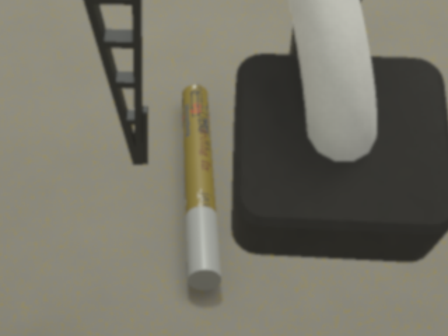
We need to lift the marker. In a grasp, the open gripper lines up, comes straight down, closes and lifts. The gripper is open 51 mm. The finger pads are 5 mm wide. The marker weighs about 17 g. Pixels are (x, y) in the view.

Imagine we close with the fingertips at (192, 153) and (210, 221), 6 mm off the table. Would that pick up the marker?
No.
